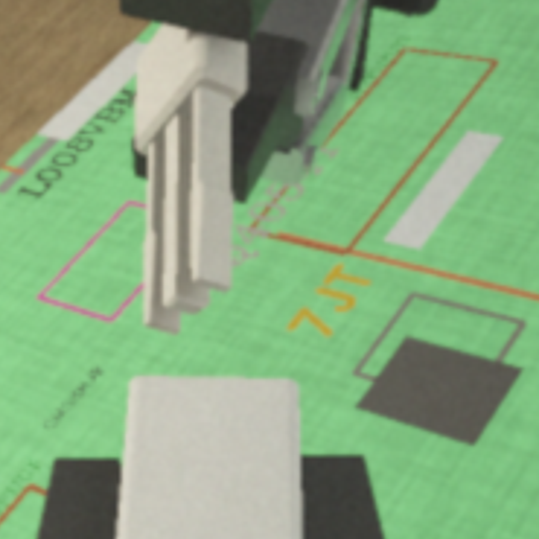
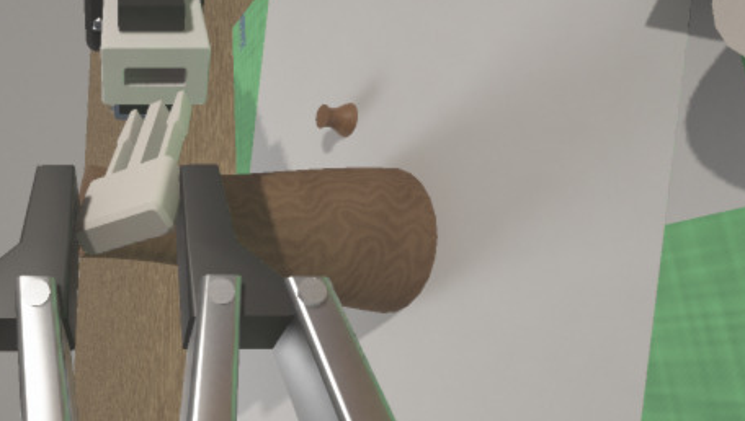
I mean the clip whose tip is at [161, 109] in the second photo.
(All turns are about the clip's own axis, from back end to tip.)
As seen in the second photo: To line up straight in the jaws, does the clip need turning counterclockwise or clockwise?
clockwise
